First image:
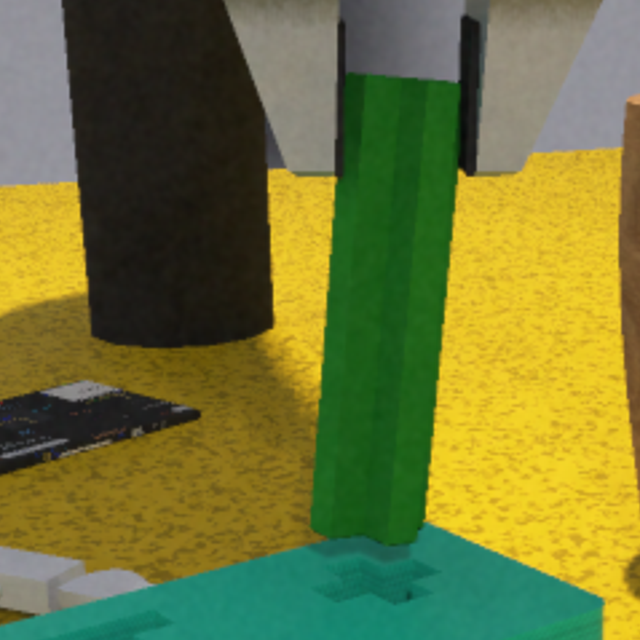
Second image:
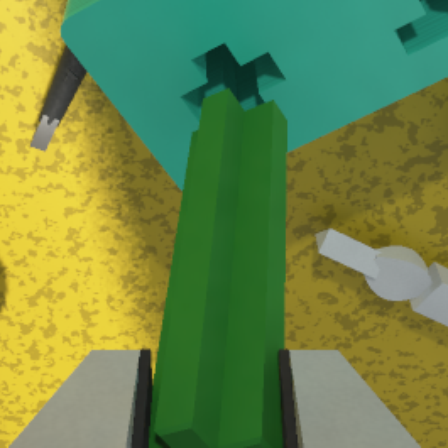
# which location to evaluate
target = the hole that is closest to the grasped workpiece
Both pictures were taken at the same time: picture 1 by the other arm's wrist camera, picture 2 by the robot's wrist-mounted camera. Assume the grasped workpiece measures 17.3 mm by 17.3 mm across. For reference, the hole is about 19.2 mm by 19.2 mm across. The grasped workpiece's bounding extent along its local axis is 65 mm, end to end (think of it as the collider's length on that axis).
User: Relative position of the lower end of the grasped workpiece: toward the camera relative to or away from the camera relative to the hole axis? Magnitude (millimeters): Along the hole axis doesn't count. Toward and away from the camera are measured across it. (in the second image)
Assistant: Away, 3.9 mm
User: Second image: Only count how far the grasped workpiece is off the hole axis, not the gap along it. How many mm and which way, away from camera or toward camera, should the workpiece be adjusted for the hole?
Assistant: 3.9 mm toward the camera.
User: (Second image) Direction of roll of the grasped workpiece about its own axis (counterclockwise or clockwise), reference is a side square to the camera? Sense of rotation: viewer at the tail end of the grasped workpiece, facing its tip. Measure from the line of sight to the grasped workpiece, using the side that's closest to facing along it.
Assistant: Counterclockwise
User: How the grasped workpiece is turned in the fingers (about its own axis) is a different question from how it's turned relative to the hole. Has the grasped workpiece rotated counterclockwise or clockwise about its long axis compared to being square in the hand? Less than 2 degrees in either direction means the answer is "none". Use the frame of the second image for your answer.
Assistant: Counterclockwise
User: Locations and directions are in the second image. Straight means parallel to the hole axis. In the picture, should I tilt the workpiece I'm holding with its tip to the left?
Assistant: Yes
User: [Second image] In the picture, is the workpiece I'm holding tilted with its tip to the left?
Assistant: No
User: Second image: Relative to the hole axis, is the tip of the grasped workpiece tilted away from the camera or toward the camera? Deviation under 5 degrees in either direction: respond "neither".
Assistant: neither
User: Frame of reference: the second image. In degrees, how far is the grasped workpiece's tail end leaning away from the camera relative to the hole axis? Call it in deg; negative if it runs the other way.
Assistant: 3
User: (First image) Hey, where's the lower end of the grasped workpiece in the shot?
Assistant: [367, 530]
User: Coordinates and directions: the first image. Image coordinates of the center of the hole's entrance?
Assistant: [376, 580]
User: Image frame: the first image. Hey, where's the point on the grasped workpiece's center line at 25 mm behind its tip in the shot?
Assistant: [381, 365]
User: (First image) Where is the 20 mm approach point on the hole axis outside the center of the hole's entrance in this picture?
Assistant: [372, 451]
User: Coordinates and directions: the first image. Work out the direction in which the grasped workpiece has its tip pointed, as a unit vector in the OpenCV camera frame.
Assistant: [-0.08, 0.95, 0.29]
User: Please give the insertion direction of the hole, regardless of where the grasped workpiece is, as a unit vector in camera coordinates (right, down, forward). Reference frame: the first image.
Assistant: [0.03, 0.93, 0.37]
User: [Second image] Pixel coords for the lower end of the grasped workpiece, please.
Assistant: [239, 124]
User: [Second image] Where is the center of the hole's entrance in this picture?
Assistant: [233, 88]
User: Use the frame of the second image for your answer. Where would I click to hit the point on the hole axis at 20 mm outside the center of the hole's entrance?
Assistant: [239, 153]
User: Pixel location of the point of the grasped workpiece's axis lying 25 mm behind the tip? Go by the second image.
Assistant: [230, 224]
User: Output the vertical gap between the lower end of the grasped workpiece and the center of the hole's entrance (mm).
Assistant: 6.5 mm
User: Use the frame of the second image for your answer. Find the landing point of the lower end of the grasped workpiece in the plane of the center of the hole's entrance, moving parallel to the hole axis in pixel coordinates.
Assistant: [237, 104]
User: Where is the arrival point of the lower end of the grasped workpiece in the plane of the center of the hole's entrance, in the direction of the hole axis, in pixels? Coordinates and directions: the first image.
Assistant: [368, 571]
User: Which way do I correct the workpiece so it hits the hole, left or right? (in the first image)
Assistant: right
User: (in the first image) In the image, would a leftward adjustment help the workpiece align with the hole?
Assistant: No
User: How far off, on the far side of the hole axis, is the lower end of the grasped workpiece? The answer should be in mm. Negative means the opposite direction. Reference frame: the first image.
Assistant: 3.7
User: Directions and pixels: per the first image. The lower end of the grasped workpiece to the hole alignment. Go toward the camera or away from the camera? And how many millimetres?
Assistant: Toward, 3.7 mm
